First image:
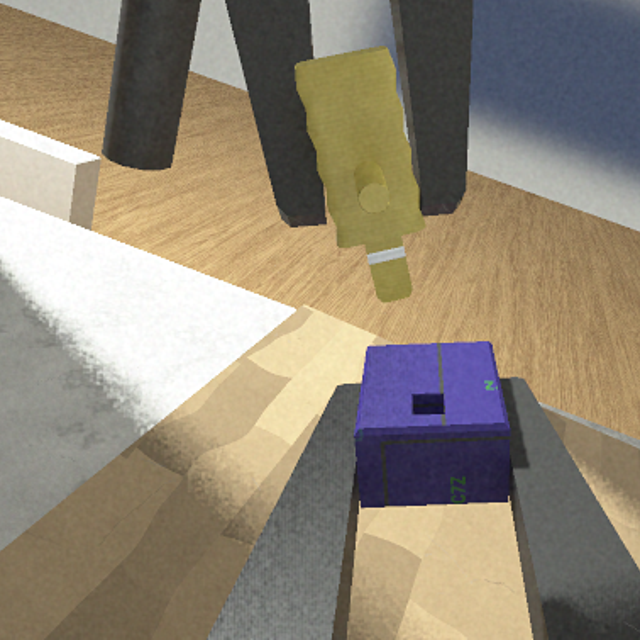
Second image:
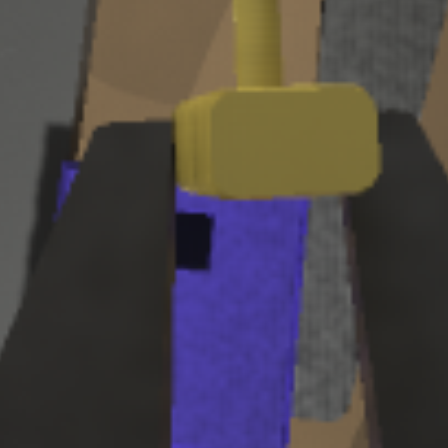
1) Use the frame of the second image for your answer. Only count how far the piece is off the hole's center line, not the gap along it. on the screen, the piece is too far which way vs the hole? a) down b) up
b
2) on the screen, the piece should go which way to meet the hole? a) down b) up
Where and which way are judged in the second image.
a
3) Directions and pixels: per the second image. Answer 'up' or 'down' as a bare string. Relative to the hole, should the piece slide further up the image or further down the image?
down
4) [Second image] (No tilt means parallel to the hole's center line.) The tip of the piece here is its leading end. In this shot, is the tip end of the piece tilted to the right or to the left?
It's tilted to the left.
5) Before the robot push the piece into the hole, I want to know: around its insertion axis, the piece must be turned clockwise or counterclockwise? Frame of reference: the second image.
Clockwise
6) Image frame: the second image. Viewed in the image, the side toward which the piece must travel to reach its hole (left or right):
Left
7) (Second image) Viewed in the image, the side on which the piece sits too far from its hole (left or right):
Right
